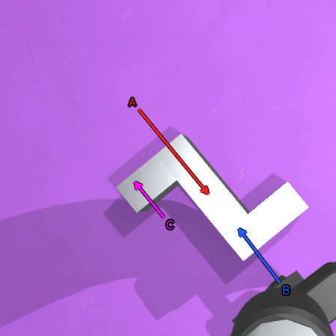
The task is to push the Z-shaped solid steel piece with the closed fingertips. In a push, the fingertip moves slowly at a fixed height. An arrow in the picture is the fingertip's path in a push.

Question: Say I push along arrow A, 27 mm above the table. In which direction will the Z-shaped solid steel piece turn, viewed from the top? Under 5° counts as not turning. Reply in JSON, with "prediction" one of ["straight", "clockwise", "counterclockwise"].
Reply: {"prediction": "straight"}
